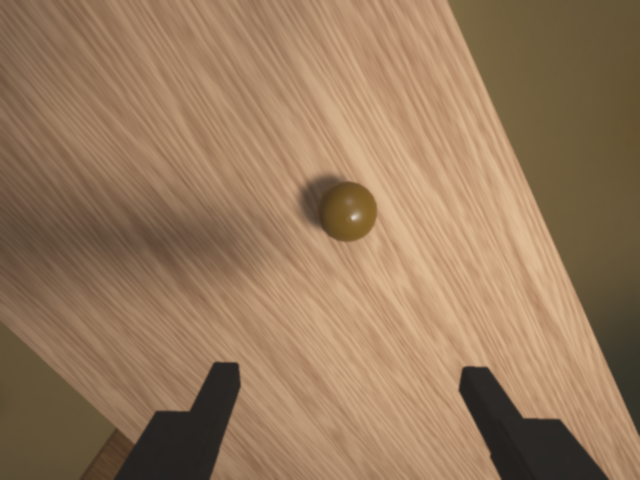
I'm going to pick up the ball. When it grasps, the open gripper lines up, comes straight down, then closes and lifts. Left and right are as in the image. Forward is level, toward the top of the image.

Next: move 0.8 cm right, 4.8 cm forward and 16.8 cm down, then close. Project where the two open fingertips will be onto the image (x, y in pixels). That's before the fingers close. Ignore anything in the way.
[291, 205] and [404, 206]

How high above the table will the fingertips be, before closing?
3.2 cm

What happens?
It's held firmly, and lifts cleanly.

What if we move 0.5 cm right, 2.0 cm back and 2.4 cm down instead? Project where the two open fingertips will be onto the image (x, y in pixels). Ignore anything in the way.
[262, 371] and [445, 374]

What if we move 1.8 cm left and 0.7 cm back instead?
[207, 383] and [420, 387]

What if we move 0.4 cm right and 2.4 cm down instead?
[259, 342] and [448, 345]

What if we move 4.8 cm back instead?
[248, 445] and [445, 449]

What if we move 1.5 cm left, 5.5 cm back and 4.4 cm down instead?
[242, 391] and [399, 394]

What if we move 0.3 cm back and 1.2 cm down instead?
[247, 361] and [448, 364]

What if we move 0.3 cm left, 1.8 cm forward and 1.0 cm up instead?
[225, 355] and [465, 359]

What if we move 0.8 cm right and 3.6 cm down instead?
[270, 330] and [448, 333]
